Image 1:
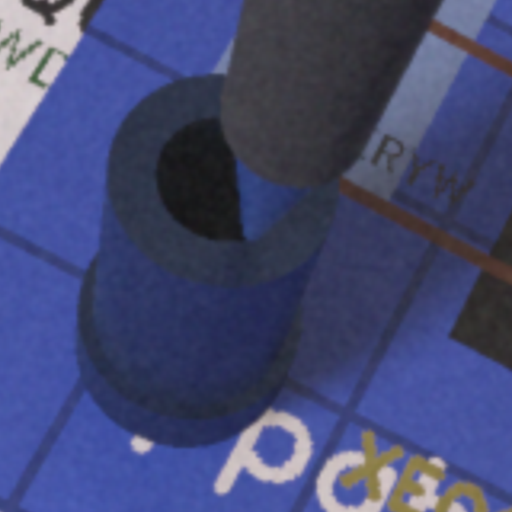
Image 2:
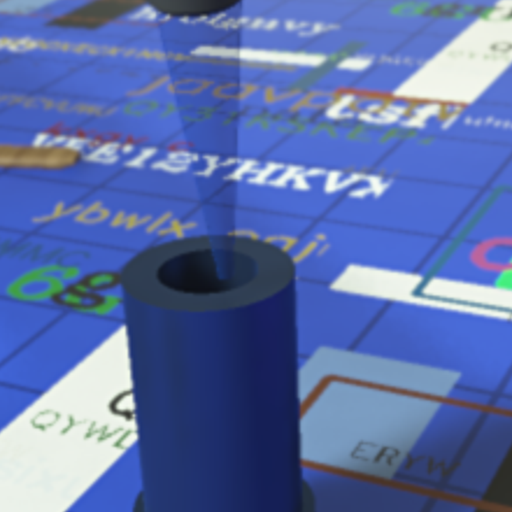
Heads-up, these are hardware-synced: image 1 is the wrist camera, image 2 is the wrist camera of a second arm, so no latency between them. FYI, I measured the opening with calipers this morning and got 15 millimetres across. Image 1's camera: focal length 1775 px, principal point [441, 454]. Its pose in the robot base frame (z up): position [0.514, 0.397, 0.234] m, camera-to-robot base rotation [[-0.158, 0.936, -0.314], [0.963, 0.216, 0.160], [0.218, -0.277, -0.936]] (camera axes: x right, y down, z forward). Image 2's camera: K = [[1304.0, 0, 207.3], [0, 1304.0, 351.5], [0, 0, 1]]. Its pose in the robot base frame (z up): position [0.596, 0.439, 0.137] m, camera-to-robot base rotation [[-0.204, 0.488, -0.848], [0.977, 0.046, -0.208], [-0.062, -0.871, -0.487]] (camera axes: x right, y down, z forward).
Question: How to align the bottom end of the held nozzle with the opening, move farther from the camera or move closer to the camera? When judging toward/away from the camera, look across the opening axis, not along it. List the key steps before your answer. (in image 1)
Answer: Image 1: tip at [253, 231], opening at [224, 178]
Image 2: tip at [225, 275], opening at [207, 270]
Let g be the gap along the axis, d the offset away from image 1's camera, and s the offset to the right in image 1
s ≈ 4.4 mm
In image 1 it looks -4.6 mm out along the axis: 0.43 g + 0.9 d - 0.02 s = -4.6
In image 2 it looks -0.8 mm out along the axis: 0.9 g + 0.41 d - 0.12 s = -0.8
Solving: g = 2.5 mm, d = -6.2 mm
Final answer: farther
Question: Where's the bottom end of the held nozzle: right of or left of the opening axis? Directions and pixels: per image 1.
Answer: right
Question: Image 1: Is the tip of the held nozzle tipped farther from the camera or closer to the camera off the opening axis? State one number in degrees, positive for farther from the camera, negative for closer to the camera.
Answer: 10
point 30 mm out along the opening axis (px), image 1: [257, 44]
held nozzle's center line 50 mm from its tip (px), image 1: [307, 83]
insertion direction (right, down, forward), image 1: [-0.22, 0.28, 0.94]
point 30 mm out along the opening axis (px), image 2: [193, 69]
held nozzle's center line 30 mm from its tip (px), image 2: [205, 81]
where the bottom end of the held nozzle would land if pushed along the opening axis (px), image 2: [226, 291]
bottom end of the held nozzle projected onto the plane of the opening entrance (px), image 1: [250, 240]
